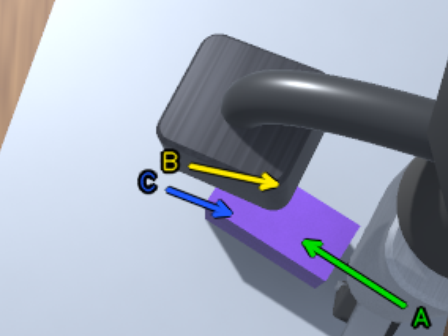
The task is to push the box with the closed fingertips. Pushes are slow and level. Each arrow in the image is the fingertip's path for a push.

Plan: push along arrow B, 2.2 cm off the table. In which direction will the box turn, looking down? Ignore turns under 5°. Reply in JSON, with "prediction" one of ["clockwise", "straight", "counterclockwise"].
{"prediction": "clockwise"}
